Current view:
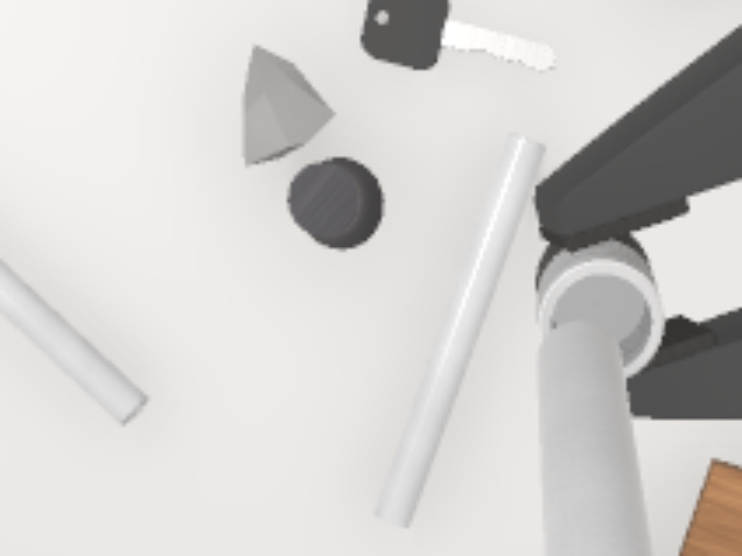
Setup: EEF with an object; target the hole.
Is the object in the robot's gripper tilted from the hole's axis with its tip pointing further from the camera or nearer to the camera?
Nearer
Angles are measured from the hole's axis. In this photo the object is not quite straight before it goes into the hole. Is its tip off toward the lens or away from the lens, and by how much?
Toward the lens, 3.9°
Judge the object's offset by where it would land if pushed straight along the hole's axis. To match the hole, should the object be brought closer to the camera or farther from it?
Closer
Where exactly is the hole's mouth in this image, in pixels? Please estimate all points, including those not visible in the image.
(601, 324)
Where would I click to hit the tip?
(579, 361)
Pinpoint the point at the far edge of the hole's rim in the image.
(608, 372)
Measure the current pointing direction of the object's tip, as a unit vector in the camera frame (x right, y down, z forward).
[0.00, -0.53, 0.85]
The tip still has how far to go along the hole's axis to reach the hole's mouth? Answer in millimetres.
1 mm
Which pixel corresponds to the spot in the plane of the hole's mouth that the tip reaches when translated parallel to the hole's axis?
(579, 360)
